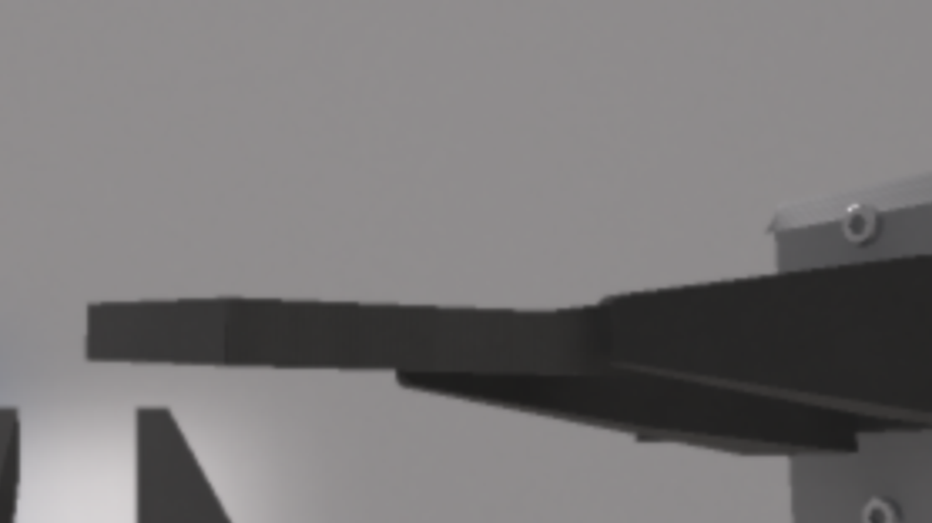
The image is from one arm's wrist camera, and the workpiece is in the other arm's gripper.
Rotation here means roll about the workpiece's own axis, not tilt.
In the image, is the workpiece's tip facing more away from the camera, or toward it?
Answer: toward

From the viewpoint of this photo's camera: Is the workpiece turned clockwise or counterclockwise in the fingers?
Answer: clockwise

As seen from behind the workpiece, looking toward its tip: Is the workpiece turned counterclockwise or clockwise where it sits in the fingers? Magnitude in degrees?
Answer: counterclockwise, 5.0°
